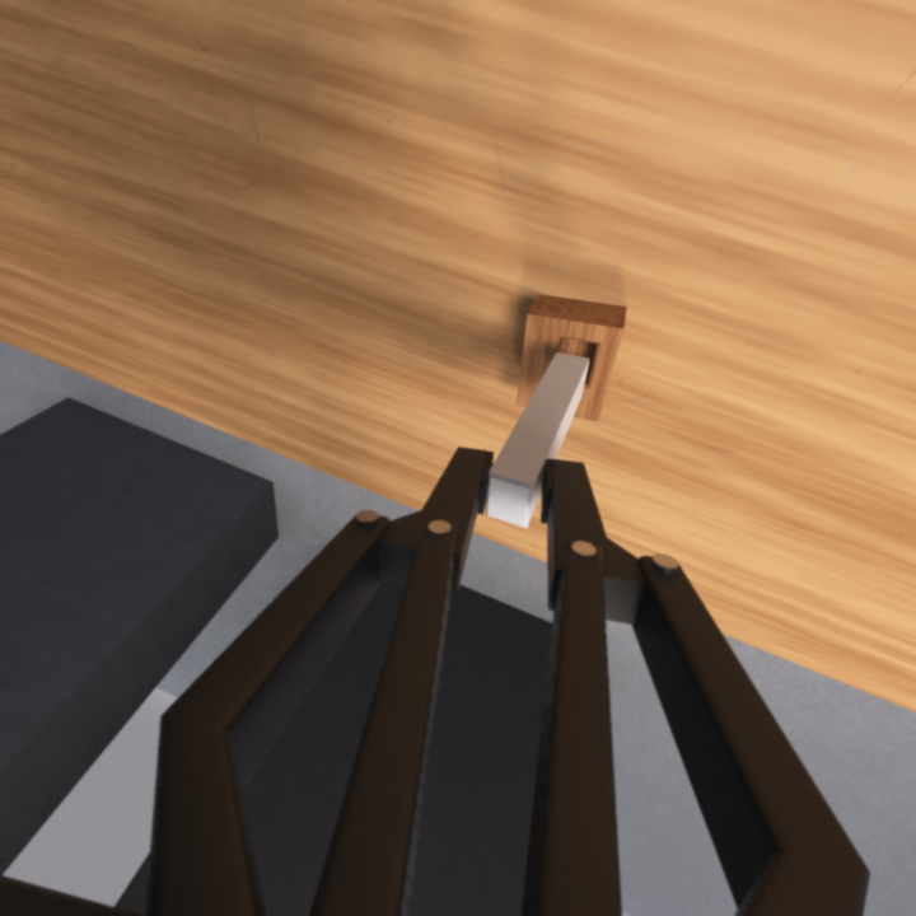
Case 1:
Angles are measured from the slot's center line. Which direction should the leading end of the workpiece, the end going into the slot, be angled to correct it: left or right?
left
